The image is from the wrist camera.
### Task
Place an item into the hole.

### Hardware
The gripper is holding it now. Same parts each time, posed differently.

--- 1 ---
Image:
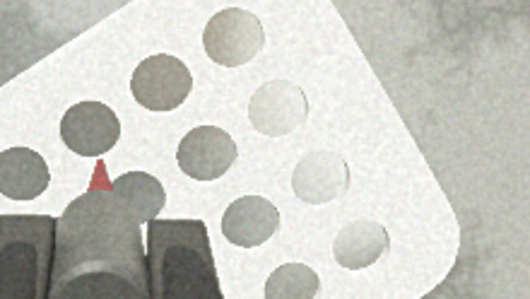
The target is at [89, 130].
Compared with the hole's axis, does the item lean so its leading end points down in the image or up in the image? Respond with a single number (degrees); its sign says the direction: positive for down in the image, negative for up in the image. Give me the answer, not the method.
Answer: -1.0
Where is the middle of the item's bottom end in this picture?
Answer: [100, 161]
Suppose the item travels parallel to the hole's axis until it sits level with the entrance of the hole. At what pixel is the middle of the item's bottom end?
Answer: [100, 160]
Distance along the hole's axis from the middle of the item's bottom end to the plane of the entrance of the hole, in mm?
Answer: Unclear from nearly end-on: probably 0 to 9 mm. A side view would help.

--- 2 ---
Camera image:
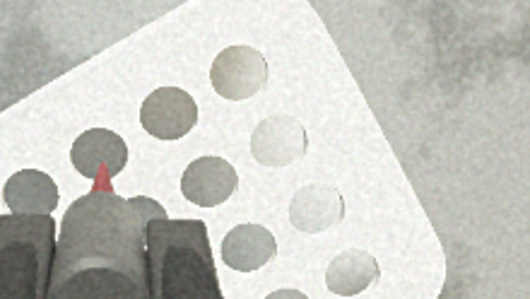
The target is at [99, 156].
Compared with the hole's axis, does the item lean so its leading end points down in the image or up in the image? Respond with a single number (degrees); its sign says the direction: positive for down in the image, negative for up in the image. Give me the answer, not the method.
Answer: 0.0
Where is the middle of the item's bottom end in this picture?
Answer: [103, 166]
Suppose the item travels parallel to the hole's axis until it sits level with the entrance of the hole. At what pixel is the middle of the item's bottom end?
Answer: [103, 156]
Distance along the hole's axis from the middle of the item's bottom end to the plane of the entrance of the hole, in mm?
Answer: Unclear from nearly end-on: probably 0 to 20 mm. A side view would help.

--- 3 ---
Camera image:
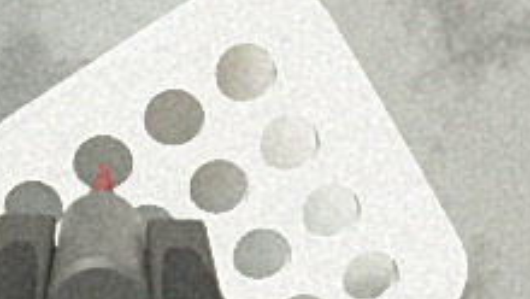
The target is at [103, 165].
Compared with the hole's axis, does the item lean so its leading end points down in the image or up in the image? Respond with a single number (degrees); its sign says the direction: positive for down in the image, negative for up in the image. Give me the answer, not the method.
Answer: 0.0
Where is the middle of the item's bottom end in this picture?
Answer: [103, 166]
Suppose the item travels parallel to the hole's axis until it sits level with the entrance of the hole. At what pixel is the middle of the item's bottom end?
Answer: [103, 165]
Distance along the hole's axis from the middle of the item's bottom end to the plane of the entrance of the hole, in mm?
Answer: Unclear from nearly end-on: probably 0 to 10 mm. A side view would help.

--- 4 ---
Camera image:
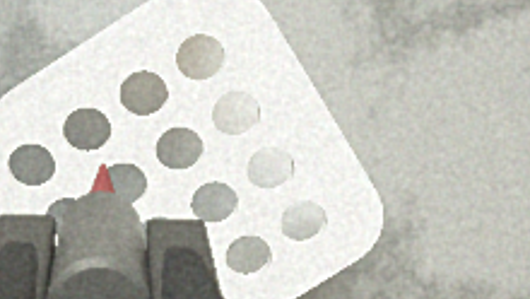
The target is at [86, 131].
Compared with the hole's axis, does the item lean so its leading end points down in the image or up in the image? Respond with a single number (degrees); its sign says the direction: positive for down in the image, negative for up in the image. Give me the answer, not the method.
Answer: 2.1
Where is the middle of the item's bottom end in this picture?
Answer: [103, 166]
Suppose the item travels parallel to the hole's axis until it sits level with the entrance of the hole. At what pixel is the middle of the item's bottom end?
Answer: [105, 114]
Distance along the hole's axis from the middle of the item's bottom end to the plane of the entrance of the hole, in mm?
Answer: Unclear from nearly end-on: probably 42 to 71 mm. A side view would help.

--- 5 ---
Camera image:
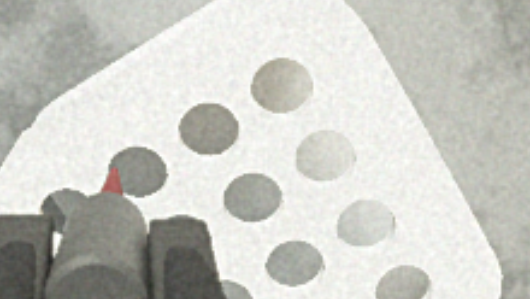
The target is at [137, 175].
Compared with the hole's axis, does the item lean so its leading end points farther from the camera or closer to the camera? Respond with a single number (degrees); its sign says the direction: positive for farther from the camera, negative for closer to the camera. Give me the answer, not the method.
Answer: 7.8
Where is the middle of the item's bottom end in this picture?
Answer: [114, 171]
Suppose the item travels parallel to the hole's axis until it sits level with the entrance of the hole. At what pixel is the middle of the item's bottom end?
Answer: [115, 168]
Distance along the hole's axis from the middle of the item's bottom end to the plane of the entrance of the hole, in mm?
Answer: 2.1 mm

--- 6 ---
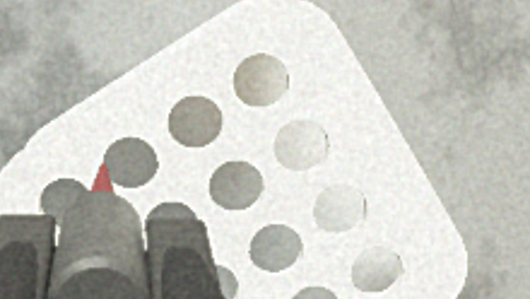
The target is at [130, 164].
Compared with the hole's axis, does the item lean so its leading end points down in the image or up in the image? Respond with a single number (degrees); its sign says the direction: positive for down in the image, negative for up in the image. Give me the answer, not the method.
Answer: -1.5
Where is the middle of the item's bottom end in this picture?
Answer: [103, 166]
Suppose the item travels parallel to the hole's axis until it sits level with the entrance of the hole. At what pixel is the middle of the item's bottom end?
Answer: [108, 150]
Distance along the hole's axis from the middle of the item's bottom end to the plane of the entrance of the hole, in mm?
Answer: Unclear from nearly end-on: probably 7 to 33 mm. A side view would help.

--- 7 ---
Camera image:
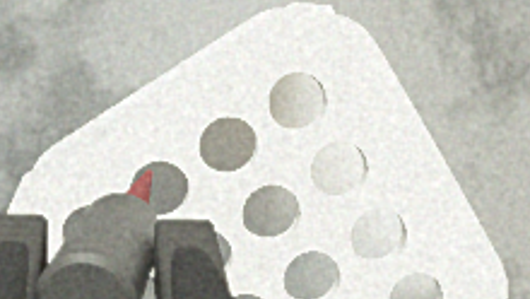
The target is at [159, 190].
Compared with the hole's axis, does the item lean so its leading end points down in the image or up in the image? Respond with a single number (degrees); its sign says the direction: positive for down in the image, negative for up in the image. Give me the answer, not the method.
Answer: -0.5
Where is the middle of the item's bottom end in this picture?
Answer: [148, 173]
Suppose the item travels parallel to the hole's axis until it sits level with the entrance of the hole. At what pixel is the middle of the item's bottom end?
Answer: [147, 167]
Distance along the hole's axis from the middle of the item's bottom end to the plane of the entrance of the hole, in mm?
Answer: Unclear from nearly end-on: probably 0 to 17 mm. A side view would help.
